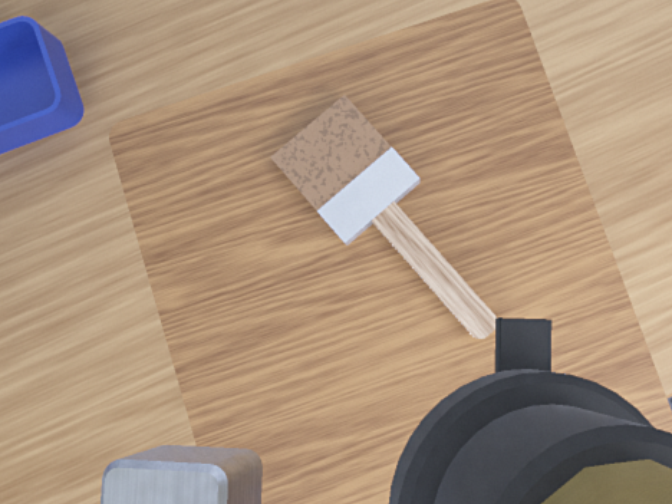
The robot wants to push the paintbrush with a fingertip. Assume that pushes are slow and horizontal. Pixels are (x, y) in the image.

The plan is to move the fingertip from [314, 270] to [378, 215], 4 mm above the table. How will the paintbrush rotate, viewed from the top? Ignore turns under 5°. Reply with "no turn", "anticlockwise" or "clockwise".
anticlockwise
